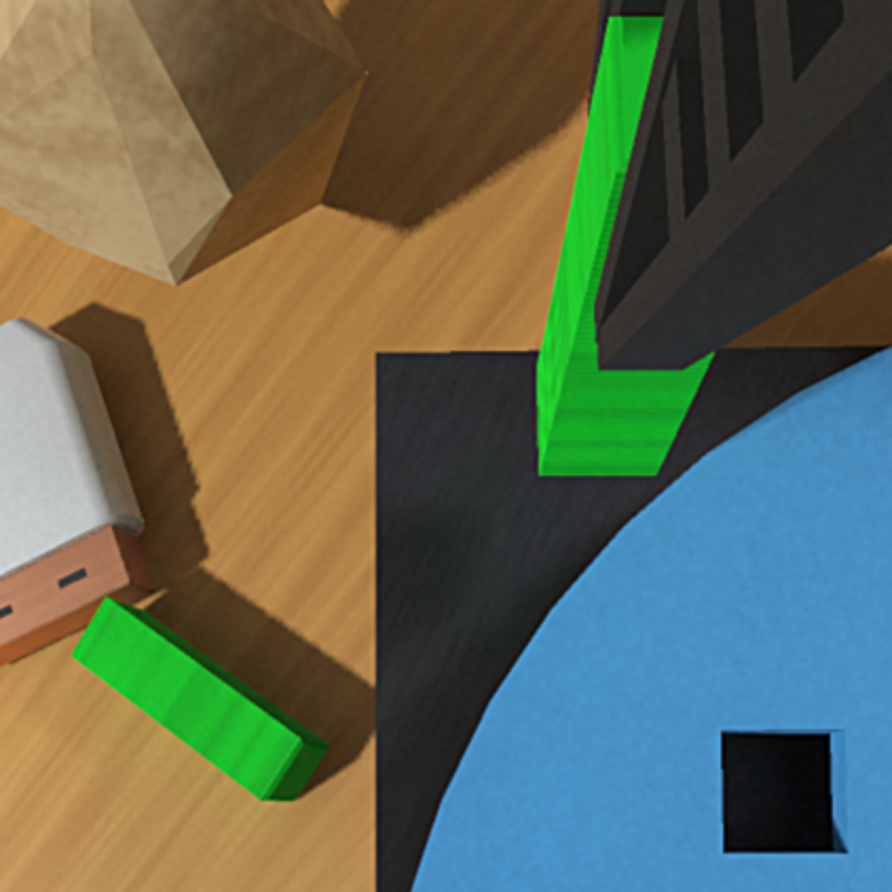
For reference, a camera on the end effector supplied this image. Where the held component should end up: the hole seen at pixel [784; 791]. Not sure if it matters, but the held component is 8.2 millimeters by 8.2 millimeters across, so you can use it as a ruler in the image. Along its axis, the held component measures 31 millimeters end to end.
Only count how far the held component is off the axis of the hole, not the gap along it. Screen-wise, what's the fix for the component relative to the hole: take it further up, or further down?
Take it further down on the screen.
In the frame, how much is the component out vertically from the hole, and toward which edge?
26.1 mm, toward the top edge
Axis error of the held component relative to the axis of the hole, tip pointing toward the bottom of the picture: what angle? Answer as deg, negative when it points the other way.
8
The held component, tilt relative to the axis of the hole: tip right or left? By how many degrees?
2 degrees left
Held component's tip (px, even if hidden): (594, 425)
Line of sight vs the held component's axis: 30 degrees
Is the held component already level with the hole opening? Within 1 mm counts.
Yes
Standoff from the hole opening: 0.8 mm
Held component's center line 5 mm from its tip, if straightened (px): (604, 398)
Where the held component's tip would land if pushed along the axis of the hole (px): (593, 429)
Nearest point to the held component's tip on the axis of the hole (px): (787, 791)
